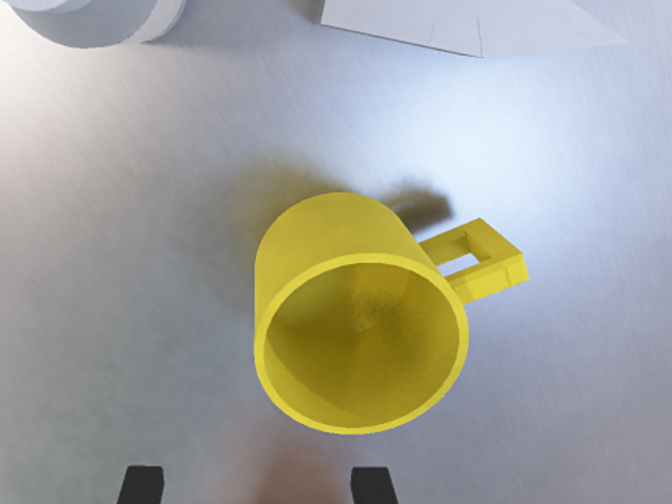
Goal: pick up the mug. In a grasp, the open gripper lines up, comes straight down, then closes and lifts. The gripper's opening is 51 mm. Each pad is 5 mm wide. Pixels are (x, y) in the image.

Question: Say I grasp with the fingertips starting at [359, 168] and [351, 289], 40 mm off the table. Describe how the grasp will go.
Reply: It's held firmly, and lifts cleanly.
